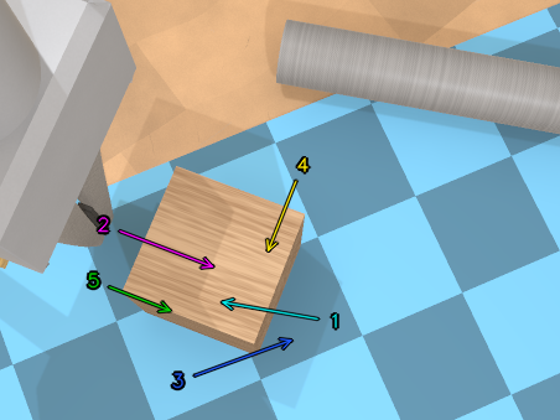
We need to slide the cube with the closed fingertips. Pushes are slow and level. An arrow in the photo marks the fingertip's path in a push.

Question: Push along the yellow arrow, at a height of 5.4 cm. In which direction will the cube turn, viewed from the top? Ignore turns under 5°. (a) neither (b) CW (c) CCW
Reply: b
